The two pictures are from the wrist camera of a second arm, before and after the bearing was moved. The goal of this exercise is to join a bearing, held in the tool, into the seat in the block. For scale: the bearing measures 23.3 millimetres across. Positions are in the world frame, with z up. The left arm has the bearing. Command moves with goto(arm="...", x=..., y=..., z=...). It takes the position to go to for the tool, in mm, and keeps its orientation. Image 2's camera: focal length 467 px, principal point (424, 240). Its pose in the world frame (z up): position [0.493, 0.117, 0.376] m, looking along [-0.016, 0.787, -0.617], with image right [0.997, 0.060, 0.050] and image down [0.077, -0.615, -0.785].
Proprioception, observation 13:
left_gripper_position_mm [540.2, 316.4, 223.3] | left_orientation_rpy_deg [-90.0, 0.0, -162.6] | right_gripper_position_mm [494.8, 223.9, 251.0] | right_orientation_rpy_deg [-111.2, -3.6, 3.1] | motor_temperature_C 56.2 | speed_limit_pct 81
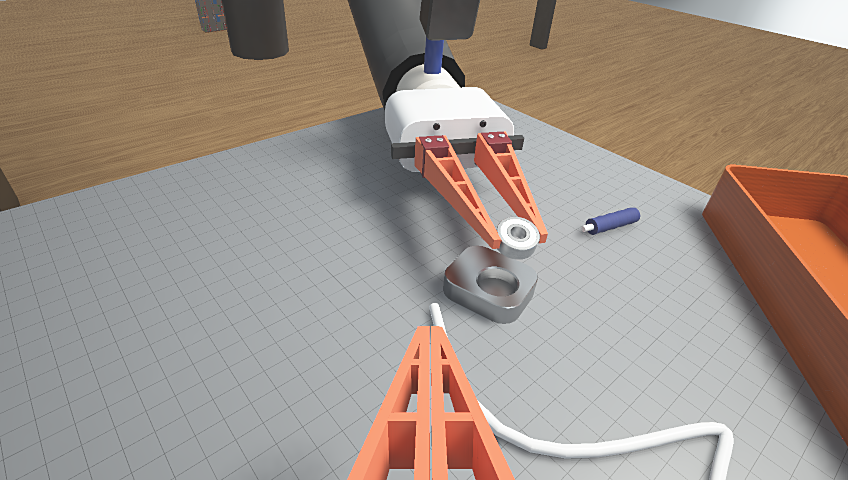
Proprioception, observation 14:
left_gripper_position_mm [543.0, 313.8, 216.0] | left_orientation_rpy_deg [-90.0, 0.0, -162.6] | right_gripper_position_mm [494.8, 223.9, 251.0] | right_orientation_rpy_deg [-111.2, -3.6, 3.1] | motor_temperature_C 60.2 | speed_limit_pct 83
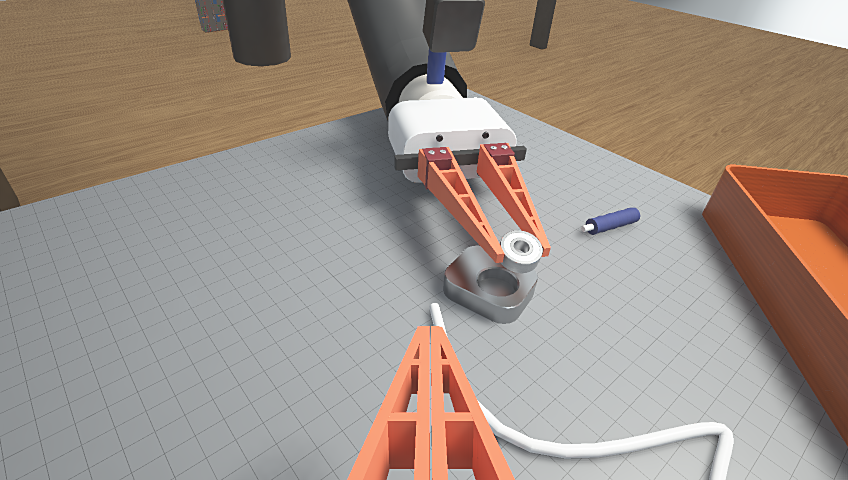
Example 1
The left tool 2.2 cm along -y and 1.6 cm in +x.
goto(arm="left", x=559.0, y=291.8, z=216.0)
